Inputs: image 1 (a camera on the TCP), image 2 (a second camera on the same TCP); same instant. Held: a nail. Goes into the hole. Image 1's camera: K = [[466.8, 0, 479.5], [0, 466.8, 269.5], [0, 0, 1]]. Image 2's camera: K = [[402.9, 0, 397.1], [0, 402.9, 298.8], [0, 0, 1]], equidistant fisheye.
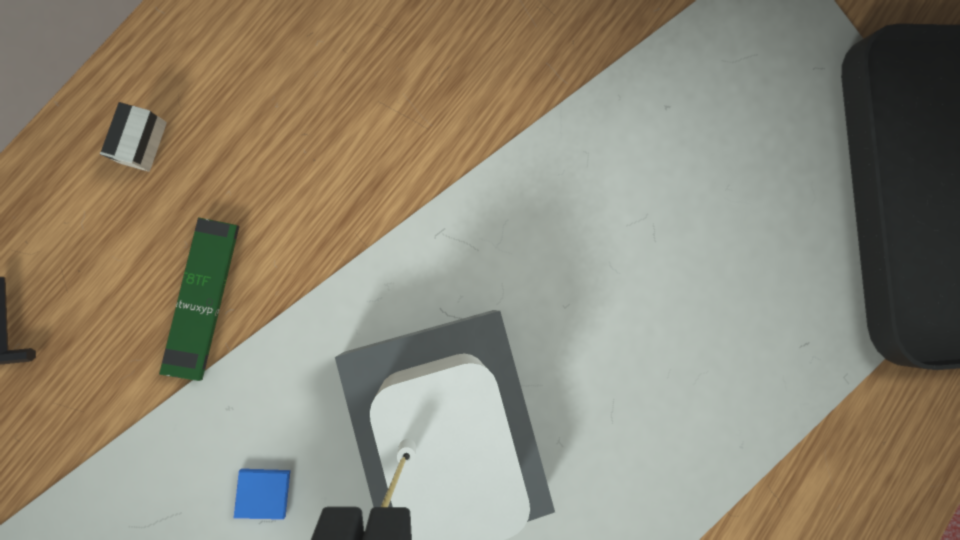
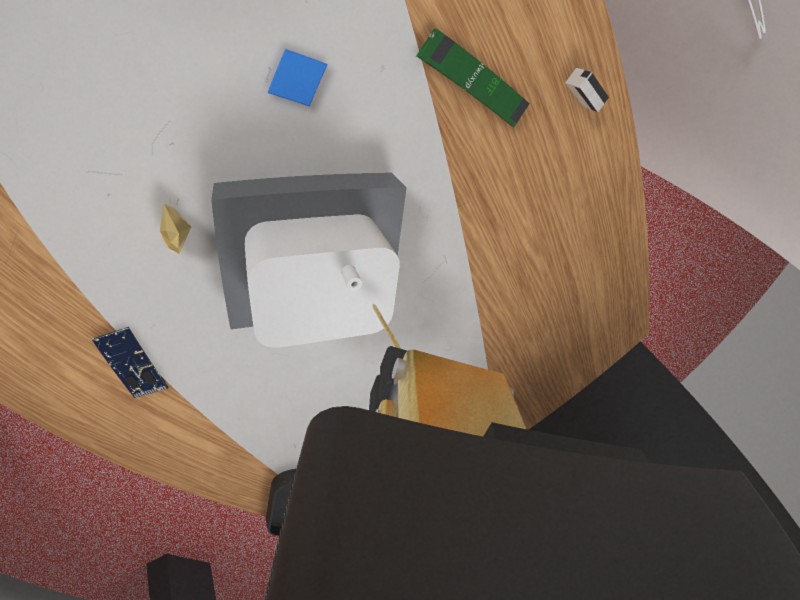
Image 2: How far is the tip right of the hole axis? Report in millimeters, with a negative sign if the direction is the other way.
3.3
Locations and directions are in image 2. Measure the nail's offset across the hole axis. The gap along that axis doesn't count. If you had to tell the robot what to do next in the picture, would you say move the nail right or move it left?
I'd say move it left.
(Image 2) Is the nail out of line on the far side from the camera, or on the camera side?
On the far side from the camera, 2.5 mm.
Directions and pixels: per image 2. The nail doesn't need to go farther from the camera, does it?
No, it doesn't.
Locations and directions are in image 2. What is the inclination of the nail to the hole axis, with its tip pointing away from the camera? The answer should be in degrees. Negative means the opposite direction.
8
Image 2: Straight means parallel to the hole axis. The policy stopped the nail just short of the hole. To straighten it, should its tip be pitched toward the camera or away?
Its tip should be pitched toward the camera.
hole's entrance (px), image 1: (406, 456)
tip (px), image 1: (404, 457)
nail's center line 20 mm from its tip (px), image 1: (393, 484)
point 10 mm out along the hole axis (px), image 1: (405, 466)
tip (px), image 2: (372, 303)
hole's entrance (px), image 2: (354, 284)
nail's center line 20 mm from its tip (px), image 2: (387, 330)
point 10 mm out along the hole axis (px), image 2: (361, 298)
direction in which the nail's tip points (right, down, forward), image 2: [-0.33, -0.48, 0.81]
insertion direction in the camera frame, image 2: [-0.35, -0.59, 0.73]
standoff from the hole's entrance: 13.4 mm
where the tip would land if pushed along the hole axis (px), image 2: (363, 285)
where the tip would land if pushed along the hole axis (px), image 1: (405, 445)
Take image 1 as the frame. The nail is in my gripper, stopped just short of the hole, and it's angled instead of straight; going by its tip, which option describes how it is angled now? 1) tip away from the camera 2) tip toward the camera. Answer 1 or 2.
2
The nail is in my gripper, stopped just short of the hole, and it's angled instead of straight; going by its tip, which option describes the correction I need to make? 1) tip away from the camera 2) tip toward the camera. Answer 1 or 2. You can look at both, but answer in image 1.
1
